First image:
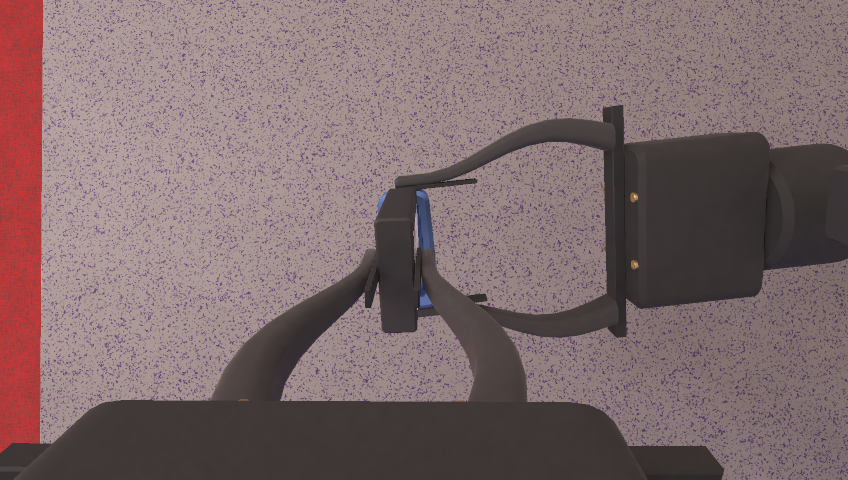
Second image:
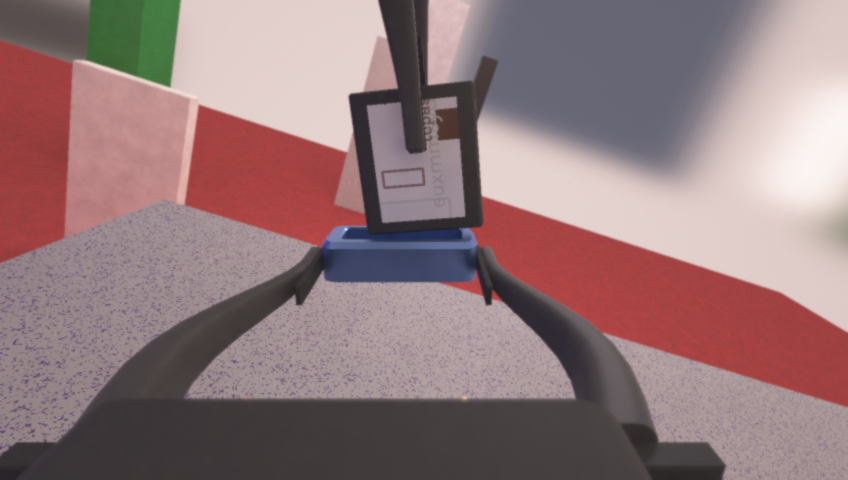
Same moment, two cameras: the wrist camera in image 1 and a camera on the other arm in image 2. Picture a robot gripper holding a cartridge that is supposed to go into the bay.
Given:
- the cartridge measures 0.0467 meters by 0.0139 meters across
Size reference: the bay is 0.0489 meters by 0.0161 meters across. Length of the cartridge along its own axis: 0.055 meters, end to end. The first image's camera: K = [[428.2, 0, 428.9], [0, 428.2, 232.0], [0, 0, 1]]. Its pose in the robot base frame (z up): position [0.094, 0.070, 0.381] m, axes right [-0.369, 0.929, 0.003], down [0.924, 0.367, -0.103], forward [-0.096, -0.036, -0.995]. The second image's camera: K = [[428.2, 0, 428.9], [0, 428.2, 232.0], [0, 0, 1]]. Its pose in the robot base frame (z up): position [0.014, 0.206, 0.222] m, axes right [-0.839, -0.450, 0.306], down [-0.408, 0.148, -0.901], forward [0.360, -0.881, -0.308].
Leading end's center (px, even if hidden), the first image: (404, 234)
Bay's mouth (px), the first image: (407, 251)
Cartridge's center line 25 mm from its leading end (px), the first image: (401, 251)
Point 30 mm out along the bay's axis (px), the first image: (404, 268)
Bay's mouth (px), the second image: (402, 232)
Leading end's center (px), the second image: (426, 227)
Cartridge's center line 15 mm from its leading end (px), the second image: (422, 191)
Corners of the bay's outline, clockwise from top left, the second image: (347, 227), (460, 227), (463, 239), (339, 239)
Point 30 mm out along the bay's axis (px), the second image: (401, 159)
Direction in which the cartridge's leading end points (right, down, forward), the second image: [0.10, 0.96, 0.28]
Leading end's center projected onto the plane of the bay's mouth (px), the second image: (426, 232)
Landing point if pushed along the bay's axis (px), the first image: (404, 233)
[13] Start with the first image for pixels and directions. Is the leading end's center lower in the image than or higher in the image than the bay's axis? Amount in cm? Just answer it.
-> 0.95 cm higher
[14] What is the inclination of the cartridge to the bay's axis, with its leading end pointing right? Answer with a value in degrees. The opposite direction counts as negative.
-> 0.9
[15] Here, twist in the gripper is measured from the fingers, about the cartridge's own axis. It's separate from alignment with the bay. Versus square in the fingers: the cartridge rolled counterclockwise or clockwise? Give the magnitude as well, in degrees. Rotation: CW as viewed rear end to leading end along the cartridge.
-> 2.2° counterclockwise
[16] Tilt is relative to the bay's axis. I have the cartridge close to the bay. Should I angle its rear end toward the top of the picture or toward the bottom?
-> Top
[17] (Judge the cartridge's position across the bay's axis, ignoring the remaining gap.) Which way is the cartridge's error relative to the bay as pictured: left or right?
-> Left
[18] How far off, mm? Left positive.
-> 1.2 mm
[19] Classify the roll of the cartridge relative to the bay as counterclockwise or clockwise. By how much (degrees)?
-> 4.3° clockwise
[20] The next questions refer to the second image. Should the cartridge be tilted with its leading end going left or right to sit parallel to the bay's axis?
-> Left
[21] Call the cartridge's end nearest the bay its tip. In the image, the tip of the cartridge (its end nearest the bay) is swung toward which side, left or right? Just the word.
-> right
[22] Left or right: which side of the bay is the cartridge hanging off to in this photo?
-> right
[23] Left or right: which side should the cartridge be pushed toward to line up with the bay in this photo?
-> left
